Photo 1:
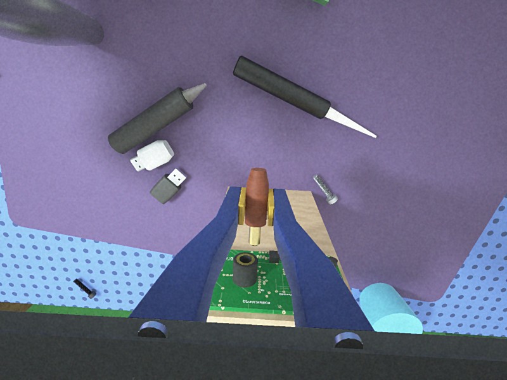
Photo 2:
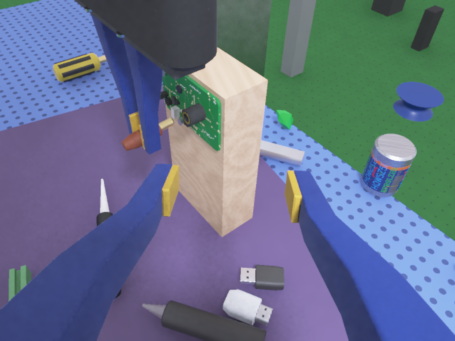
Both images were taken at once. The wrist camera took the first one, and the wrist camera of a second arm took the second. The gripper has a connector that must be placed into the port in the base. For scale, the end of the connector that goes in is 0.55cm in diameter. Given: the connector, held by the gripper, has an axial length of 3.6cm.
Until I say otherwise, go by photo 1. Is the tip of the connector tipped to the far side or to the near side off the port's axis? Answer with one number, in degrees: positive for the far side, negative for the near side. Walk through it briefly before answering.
Tip at (254, 243)
30 mm back along its center line: (257, 183)
If it were straight, that would be at (257, 185)
The difference has a component of 2.3 px to the far side
At about 0.85 px/mm, that's 2.3 / 0.85 = 2.7 mm
Its rear end leans asin(2.7 / 30) = 5° that way, so its tip points to the near side
So: -5
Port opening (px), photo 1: (245, 259)
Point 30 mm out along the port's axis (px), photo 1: (248, 203)
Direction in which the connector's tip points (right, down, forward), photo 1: [-0.05, 0.95, 0.31]
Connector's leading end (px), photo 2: (172, 120)
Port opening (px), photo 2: (186, 118)
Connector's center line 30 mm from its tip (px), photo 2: (132, 141)
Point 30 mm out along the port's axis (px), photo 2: (146, 135)
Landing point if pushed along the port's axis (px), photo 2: (183, 116)
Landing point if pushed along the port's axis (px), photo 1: (253, 258)

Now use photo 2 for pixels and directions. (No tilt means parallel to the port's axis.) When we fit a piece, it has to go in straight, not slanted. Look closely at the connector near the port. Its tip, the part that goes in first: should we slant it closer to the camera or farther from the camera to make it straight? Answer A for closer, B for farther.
B

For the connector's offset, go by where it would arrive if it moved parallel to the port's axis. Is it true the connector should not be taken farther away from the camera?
Yes

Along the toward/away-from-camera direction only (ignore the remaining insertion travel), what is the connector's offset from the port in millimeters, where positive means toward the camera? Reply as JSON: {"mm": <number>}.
{"mm": -3.2}
